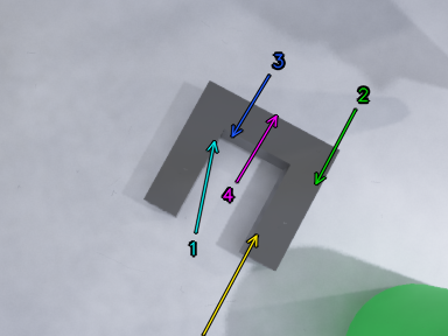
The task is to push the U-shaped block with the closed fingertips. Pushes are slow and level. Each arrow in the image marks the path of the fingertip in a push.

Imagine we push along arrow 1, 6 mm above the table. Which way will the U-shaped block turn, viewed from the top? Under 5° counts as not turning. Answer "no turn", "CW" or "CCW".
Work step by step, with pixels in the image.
The push goes from (195, 232) to (214, 141).
In the image, it goes mostly up.
The center of mass is at (244, 167).
The push's line passes left of the center of mass.
Pushing up, left of the center of mass, turns it clockwise.
Answer: CW
